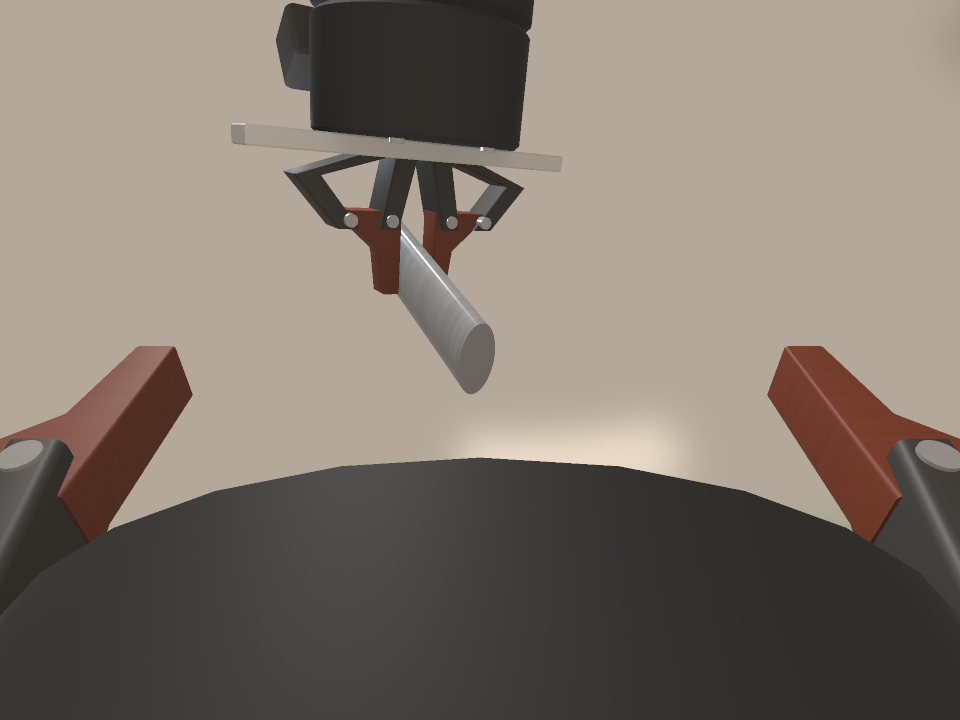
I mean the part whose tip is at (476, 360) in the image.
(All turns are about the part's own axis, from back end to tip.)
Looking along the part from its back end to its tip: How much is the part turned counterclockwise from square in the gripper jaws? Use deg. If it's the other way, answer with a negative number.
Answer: -11
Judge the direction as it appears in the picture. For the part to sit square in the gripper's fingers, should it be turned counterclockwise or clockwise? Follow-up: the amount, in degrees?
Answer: Clockwise, 11°
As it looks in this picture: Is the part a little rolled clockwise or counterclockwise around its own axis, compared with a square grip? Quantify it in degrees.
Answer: Counterclockwise, 11°
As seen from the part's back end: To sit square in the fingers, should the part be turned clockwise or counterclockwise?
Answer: Counterclockwise
